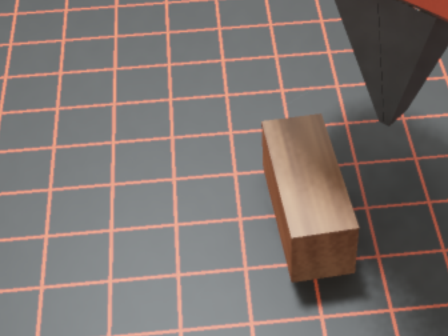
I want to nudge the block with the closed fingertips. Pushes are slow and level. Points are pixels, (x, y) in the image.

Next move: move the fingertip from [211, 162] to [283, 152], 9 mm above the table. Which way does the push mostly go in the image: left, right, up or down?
right

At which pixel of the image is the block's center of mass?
[306, 195]

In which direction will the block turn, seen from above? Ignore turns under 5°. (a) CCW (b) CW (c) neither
b
